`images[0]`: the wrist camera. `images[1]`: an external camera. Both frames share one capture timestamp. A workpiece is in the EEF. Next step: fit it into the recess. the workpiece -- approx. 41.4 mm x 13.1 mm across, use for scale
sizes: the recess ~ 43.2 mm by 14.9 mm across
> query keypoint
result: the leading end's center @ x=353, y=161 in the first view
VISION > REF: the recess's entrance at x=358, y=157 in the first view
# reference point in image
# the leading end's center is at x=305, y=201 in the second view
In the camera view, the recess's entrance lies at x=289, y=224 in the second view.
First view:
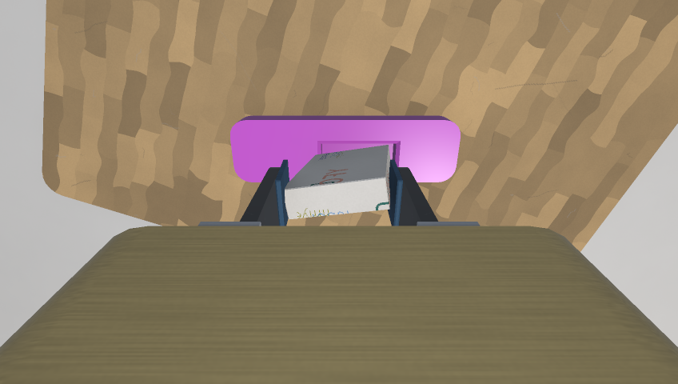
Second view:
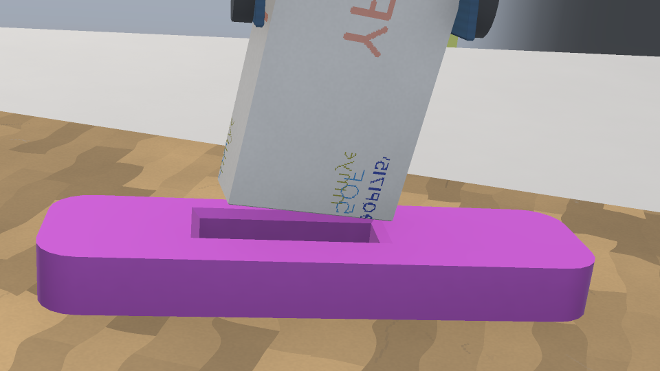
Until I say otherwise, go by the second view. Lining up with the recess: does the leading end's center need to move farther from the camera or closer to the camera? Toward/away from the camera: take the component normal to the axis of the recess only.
closer
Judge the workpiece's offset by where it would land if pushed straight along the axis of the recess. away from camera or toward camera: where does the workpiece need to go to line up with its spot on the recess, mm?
toward camera, 1 mm
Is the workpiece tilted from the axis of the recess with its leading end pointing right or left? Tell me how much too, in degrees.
left, 9.4°
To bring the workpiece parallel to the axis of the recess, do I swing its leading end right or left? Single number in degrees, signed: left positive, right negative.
-9.4
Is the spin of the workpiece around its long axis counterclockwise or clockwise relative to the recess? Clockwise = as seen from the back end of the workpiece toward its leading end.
counterclockwise
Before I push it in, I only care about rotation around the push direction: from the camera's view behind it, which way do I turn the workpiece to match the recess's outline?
Clockwise
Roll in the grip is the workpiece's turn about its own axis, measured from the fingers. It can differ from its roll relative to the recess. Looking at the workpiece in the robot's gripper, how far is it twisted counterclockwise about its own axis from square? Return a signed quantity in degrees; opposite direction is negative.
9.9
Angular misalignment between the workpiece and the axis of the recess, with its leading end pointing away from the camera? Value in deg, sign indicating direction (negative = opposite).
2.3
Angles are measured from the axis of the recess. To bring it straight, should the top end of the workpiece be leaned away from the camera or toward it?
Lean it 2.3 degrees away from the camera.
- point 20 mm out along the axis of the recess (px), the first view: x=360, y=168
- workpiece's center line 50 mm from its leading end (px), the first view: x=339, y=189
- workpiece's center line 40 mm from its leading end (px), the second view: x=347, y=43
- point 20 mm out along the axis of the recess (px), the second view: x=296, y=146
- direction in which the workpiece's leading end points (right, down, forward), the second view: [-0.25, 0.90, 0.36]
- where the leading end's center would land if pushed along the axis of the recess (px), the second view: x=303, y=224
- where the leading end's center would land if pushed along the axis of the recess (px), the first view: x=352, y=157
